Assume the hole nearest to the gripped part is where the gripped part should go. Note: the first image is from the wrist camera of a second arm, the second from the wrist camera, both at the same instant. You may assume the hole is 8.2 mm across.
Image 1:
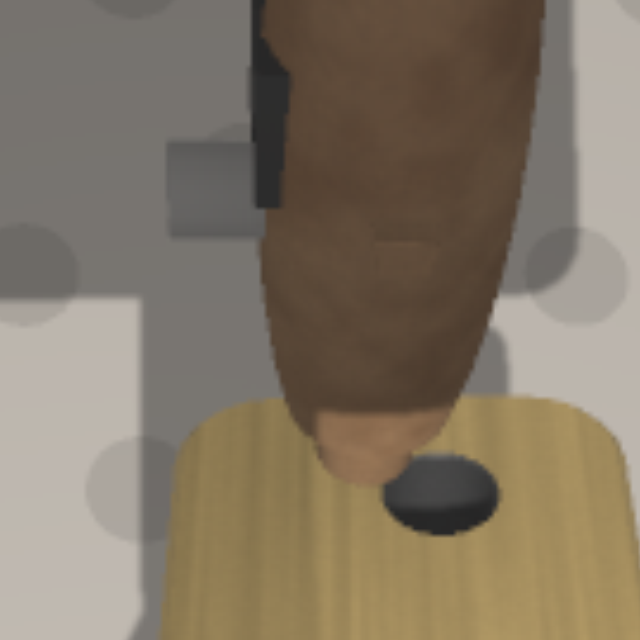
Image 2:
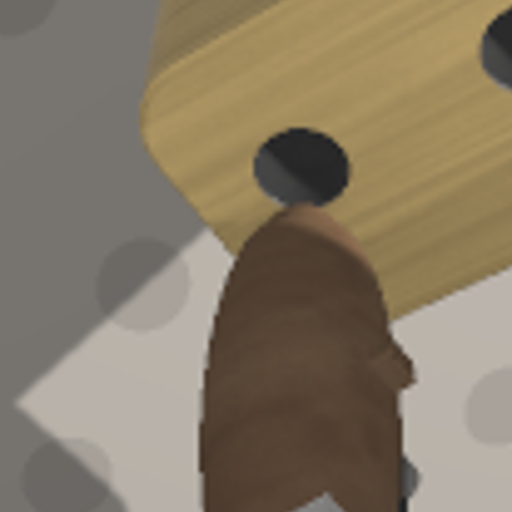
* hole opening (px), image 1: (440, 493)
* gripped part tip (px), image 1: (363, 450)
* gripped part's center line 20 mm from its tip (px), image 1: (383, 237)
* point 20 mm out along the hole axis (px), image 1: (449, 263)
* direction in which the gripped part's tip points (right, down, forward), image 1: [-0.08, 0.53, 0.85]
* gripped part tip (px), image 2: (302, 237)
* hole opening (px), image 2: (301, 170)
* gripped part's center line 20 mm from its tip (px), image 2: (301, 366)
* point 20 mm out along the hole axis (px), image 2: (289, 319)
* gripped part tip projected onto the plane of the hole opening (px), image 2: (303, 230)
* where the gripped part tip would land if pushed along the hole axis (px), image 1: (363, 460)
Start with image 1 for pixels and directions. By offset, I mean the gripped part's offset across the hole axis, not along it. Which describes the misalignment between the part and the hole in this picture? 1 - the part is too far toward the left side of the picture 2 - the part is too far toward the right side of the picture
1
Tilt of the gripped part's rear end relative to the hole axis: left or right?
right
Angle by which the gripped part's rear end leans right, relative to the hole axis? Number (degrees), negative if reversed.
+4
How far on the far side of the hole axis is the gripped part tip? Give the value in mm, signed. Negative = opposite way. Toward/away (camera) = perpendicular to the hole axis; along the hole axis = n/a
+3
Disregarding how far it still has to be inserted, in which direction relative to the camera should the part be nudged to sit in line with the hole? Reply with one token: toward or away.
toward
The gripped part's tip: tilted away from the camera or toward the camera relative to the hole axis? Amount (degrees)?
away, 6°
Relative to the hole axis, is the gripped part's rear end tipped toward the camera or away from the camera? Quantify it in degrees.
toward, 6°
